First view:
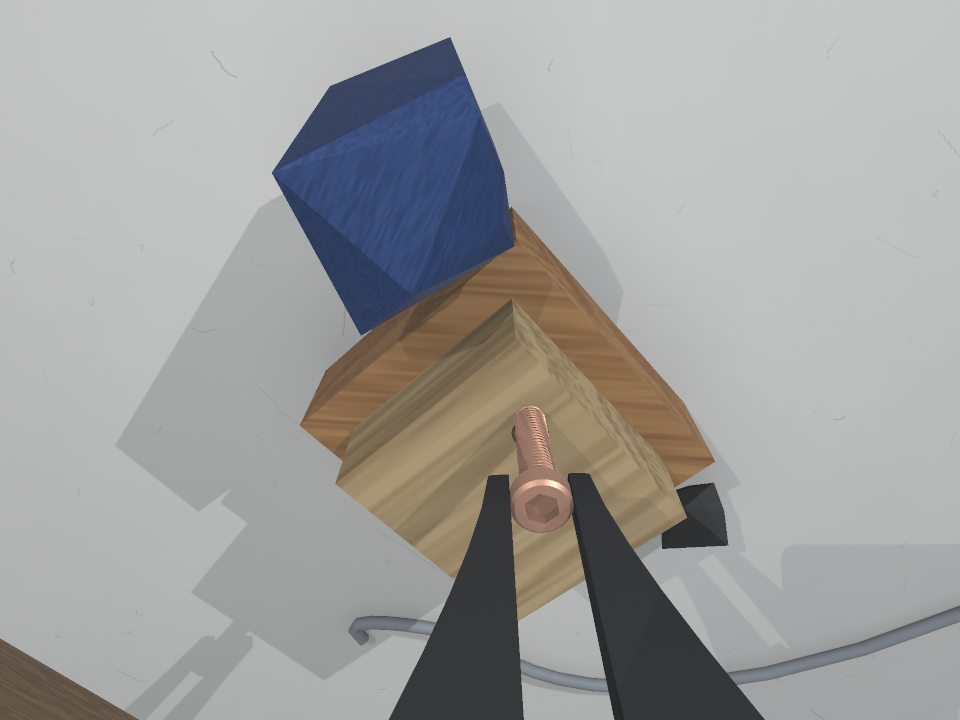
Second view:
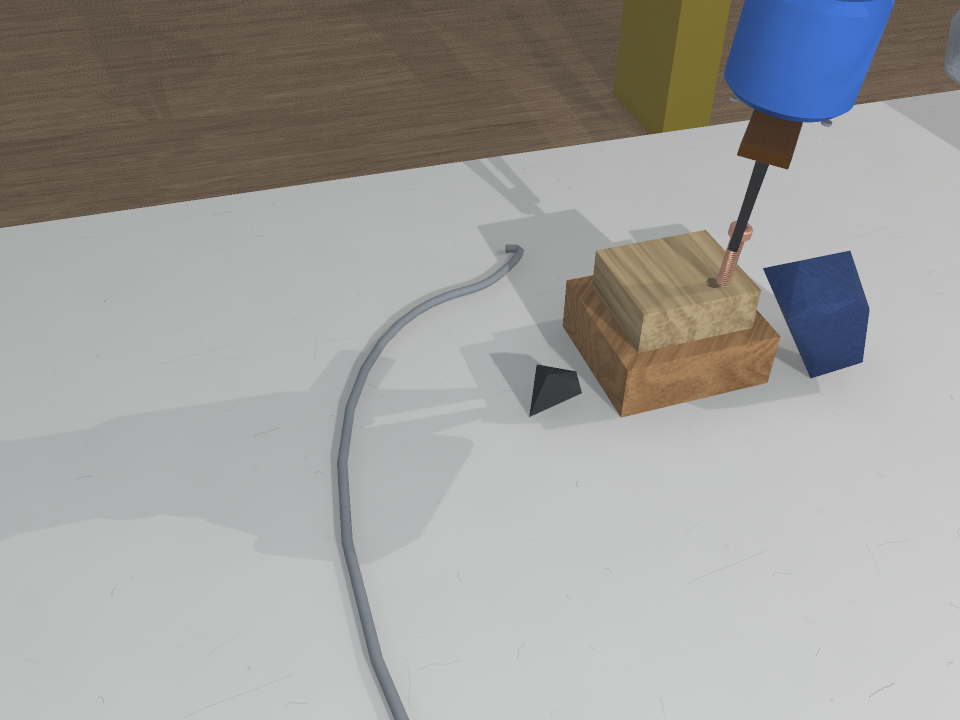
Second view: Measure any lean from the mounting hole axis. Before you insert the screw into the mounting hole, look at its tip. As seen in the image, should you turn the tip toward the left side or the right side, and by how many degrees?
The right side, 5 degrees
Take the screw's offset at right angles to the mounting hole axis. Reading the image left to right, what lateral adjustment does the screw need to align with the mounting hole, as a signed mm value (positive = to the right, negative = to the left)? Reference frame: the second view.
-5.0 mm
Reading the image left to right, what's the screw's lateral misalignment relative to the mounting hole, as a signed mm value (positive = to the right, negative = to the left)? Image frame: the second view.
+5.0 mm
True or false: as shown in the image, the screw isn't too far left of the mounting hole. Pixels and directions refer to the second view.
True
